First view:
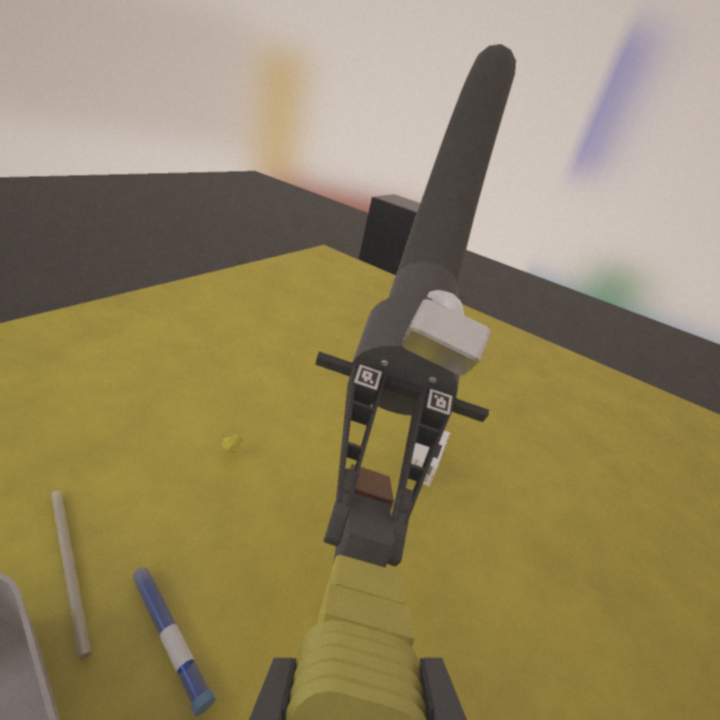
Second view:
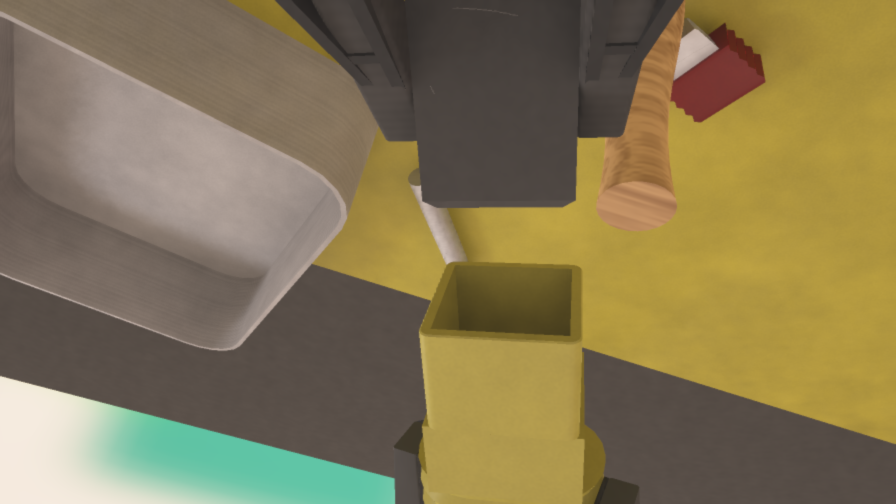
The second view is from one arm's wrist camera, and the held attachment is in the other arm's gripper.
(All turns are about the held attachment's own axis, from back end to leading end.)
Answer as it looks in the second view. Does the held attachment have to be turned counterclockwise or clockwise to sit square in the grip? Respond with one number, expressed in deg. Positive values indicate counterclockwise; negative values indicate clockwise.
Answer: -16
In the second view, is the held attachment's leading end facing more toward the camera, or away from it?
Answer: Toward
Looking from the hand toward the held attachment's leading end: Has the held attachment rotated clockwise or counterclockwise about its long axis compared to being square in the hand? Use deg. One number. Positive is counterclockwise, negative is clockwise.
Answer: -16
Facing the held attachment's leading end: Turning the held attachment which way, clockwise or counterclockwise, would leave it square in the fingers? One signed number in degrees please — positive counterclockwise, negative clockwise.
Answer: -16
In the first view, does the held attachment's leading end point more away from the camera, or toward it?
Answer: Away
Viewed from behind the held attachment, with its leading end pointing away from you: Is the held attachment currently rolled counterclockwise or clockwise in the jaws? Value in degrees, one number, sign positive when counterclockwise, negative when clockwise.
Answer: -16
